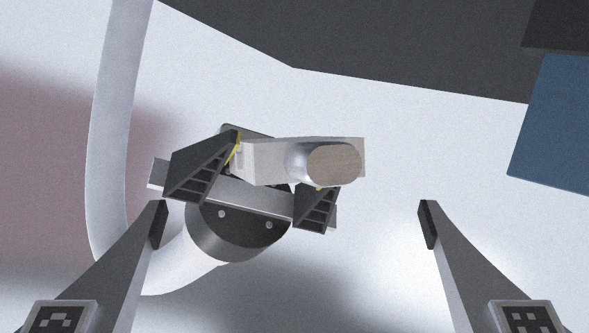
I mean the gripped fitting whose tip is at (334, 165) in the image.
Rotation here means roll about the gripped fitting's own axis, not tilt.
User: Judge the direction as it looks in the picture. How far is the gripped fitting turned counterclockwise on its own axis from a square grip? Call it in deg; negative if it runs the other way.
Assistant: 19

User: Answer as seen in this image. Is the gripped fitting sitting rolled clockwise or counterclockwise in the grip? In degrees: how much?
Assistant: Counterclockwise, 19°

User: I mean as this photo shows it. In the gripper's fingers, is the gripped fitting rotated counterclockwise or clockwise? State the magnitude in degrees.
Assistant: Counterclockwise, 19°
